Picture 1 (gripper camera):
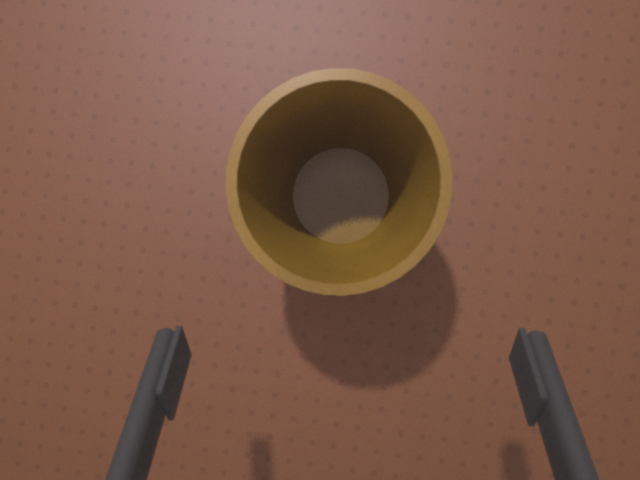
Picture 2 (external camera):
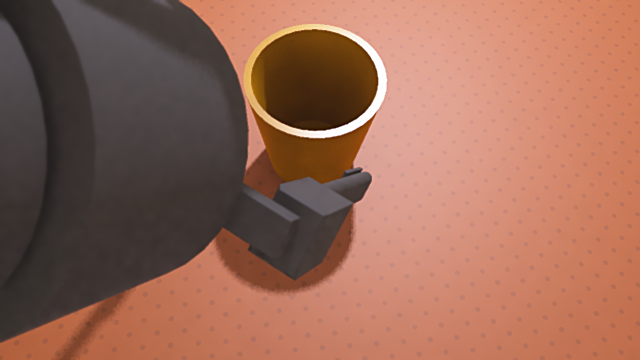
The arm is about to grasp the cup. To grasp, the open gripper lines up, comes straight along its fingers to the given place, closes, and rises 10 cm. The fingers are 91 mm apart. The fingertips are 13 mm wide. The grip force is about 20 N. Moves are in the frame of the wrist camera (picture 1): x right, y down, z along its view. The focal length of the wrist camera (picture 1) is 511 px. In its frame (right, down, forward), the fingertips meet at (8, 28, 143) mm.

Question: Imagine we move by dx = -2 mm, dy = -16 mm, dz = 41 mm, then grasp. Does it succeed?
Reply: No

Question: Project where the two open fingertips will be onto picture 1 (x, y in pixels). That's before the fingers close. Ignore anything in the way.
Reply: (210, 273) and (462, 274)

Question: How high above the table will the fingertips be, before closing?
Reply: 43 mm

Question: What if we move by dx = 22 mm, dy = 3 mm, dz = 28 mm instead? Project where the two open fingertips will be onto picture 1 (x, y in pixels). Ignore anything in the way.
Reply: (274, 332) and (549, 334)

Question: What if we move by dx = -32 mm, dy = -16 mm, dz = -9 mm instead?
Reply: (61, 288) and (403, 289)
